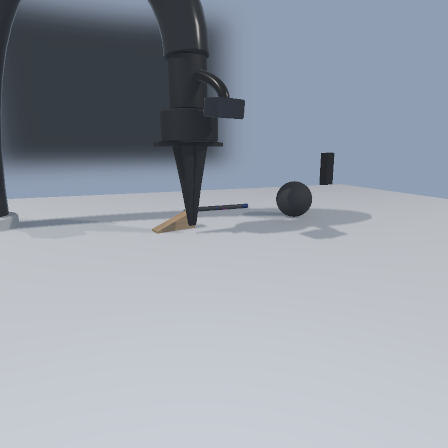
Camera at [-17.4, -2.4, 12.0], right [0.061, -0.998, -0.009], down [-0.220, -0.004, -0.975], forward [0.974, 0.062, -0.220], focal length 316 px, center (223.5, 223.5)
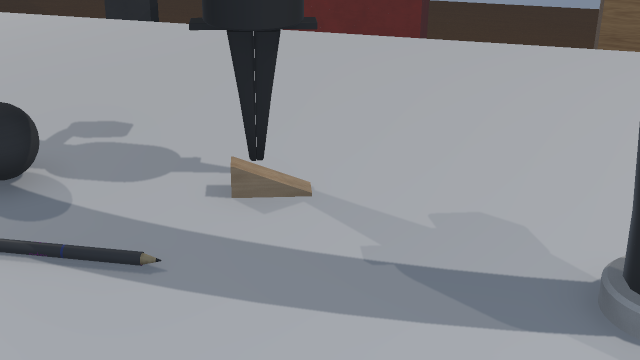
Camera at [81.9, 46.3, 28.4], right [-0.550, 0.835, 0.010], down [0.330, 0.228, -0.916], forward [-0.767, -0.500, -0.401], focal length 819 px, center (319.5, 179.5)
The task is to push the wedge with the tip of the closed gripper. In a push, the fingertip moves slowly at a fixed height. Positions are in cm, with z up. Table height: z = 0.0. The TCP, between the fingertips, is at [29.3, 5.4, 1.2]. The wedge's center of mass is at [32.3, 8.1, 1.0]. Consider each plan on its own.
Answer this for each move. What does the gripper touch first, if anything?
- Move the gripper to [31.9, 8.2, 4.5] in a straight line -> Nothing
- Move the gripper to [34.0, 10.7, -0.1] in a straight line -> The wedge
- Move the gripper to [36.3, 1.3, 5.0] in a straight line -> Nothing
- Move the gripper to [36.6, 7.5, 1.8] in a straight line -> The wedge
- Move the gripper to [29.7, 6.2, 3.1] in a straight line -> Nothing
